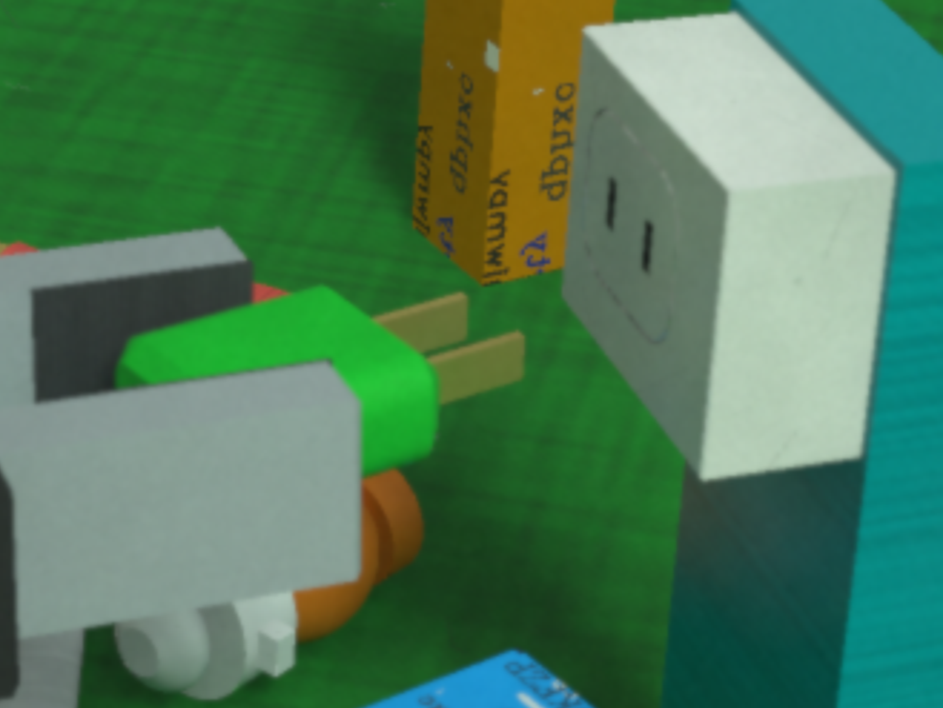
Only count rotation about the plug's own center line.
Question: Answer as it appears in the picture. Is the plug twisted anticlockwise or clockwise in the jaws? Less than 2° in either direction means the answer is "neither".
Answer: Clockwise

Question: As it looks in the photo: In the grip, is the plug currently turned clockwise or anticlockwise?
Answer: Clockwise
